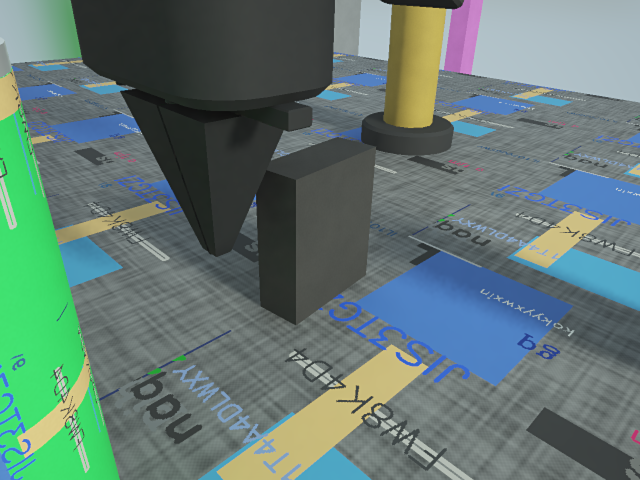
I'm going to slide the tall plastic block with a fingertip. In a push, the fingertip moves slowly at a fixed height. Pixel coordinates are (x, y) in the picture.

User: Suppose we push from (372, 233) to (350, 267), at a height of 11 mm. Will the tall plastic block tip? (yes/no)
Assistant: no
